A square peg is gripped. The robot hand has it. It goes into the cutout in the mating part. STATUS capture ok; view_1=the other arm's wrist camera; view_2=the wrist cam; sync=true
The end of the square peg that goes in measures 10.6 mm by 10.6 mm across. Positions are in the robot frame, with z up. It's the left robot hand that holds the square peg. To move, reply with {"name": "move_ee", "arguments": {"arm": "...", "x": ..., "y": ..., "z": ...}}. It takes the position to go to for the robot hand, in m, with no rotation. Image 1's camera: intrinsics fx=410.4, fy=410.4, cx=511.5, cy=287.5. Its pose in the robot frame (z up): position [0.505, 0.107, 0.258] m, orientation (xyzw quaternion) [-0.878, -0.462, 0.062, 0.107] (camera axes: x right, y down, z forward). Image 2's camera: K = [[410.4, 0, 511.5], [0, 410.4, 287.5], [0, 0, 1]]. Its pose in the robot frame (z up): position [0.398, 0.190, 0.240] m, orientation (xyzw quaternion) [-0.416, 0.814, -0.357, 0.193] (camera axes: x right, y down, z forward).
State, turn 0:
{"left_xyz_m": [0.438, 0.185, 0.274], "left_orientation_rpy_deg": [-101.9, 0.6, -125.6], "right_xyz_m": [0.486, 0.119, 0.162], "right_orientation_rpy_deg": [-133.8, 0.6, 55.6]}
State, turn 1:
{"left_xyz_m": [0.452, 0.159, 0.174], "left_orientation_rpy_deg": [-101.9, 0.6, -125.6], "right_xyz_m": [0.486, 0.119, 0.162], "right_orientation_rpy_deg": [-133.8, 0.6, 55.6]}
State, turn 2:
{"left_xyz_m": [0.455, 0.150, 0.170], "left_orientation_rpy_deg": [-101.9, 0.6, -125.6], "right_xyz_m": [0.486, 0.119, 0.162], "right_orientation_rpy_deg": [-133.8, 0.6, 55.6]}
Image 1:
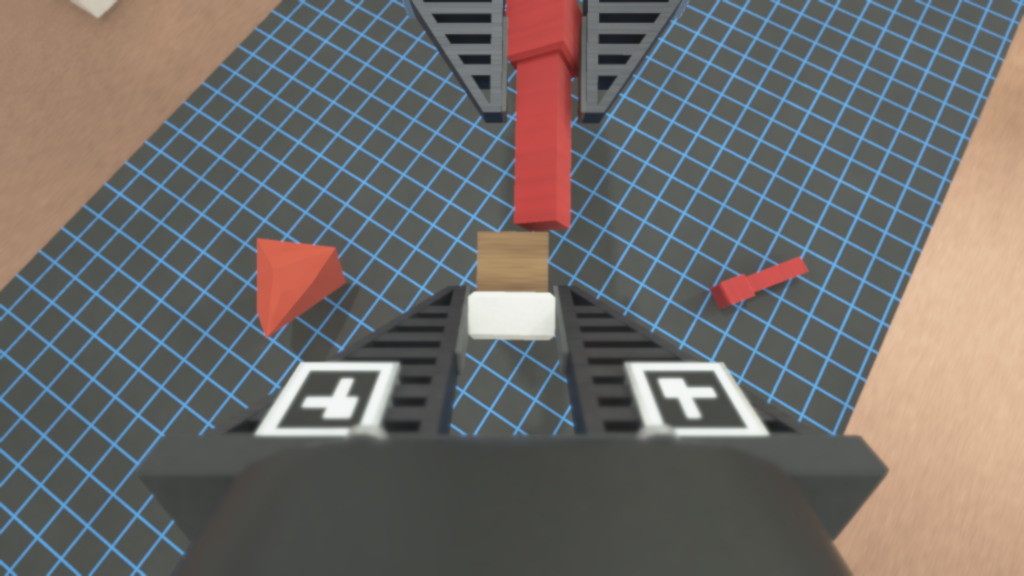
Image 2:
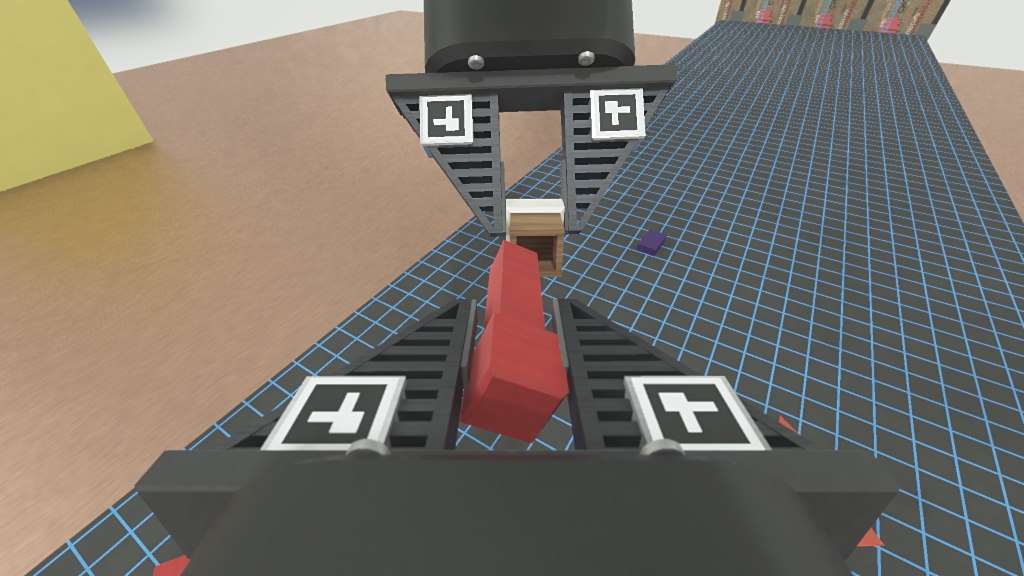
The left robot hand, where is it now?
[0.455, 0.150, 0.170]

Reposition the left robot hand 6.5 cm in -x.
{"name": "move_ee", "arguments": {"arm": "left", "x": 0.390, "y": 0.150, "z": 0.170}}

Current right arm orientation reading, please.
[-133.8, 0.6, 55.6]
